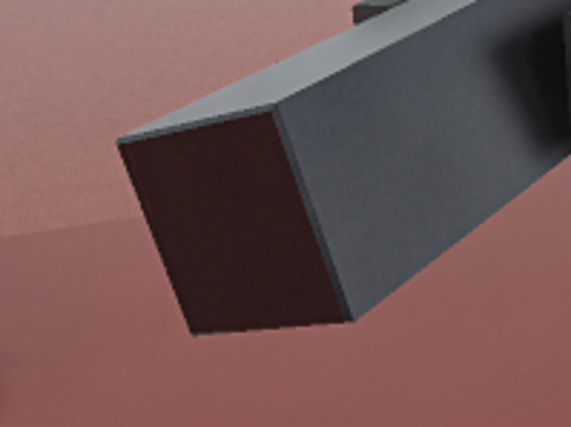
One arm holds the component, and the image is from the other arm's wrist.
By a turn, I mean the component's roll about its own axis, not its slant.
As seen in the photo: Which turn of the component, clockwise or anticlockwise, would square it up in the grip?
Clockwise
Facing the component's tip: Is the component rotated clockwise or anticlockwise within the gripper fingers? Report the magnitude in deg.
Anticlockwise, 13°
